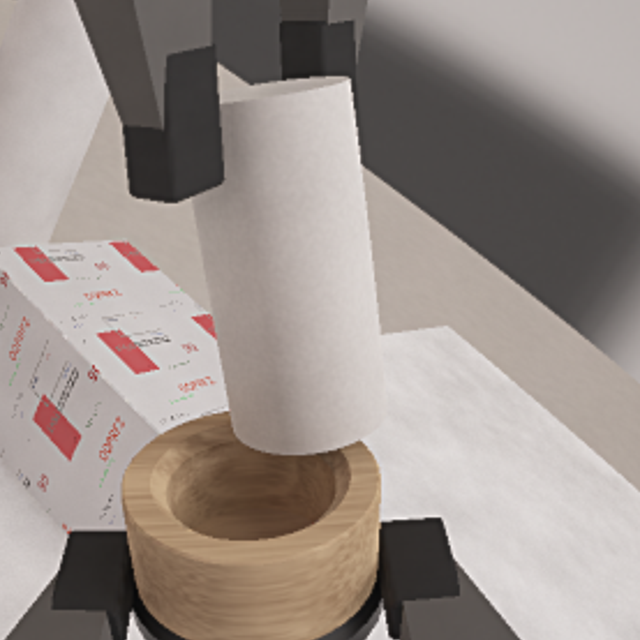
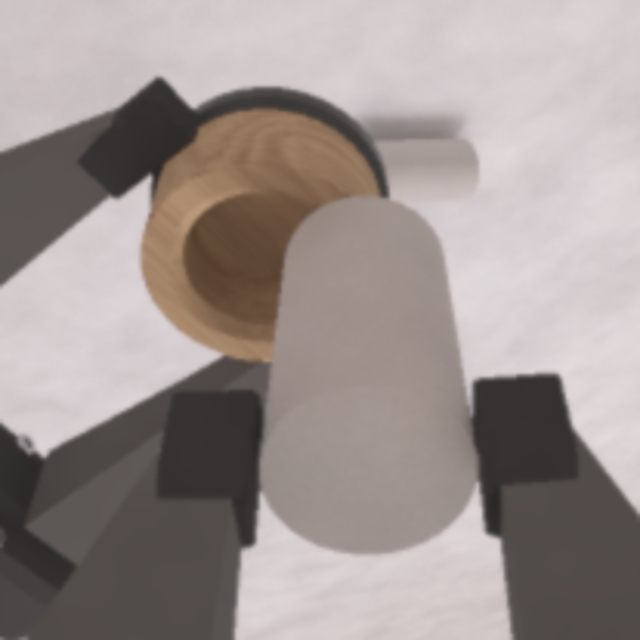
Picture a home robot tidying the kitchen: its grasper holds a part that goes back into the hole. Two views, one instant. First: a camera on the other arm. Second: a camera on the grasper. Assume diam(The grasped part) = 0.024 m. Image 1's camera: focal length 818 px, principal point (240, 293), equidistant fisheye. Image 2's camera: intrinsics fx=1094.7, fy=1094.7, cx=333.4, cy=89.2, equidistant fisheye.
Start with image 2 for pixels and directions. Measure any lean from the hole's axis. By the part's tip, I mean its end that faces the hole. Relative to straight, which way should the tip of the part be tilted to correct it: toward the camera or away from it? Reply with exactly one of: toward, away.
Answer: toward
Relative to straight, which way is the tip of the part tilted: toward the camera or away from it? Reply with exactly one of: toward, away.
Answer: away
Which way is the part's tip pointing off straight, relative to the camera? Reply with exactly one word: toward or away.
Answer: away
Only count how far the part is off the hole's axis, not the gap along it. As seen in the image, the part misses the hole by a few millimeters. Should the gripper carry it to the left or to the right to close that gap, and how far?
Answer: To the left, 16 mm
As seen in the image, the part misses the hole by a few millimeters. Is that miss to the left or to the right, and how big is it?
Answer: To the right, 16 mm
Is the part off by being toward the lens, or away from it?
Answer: Toward the lens, 2 mm.
